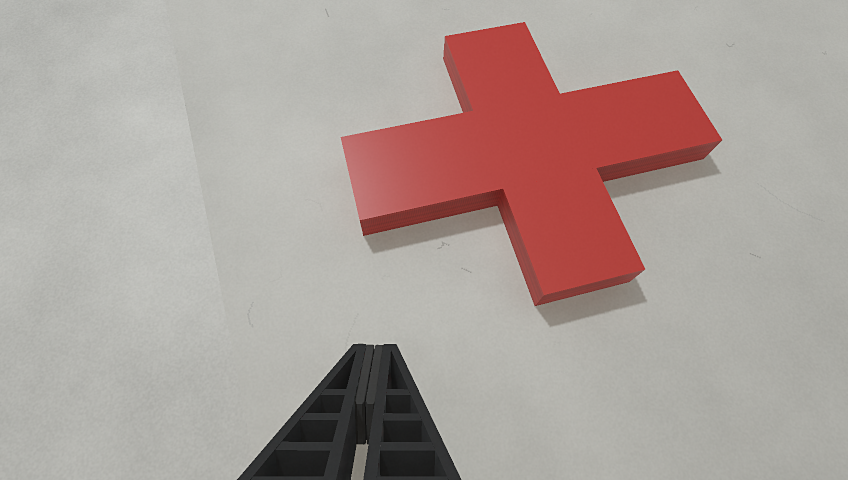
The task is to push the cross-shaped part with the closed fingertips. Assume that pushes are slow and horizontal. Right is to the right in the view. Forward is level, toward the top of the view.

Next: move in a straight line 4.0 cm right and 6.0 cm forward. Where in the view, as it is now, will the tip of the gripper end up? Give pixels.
[516, 162]

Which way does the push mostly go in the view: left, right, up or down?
up

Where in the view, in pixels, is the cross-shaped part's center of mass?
[529, 148]

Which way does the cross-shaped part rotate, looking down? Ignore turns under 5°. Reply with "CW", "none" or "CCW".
none
